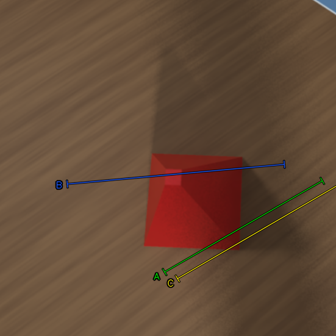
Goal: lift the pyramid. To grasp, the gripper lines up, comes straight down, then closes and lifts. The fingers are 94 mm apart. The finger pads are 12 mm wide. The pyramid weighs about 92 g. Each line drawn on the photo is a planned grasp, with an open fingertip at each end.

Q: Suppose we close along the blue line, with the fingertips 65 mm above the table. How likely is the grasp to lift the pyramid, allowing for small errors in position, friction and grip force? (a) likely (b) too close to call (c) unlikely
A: a
